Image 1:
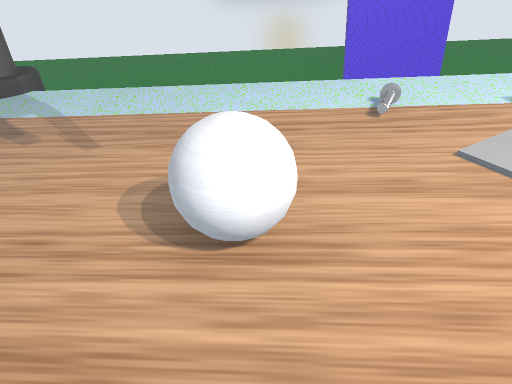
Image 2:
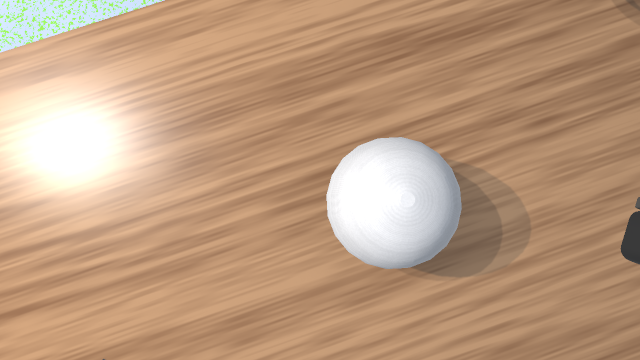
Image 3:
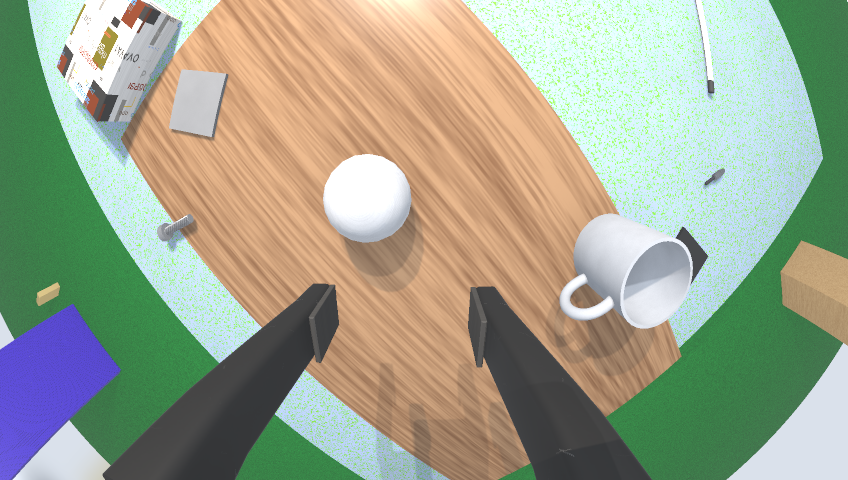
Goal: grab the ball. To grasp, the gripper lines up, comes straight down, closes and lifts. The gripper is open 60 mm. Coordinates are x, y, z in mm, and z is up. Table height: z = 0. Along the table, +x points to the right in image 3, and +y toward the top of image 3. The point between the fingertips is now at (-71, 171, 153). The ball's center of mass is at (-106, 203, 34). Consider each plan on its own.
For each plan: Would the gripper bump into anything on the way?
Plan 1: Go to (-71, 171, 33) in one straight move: Yes.
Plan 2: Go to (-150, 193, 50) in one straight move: Yes.
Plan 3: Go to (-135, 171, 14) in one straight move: Yes.
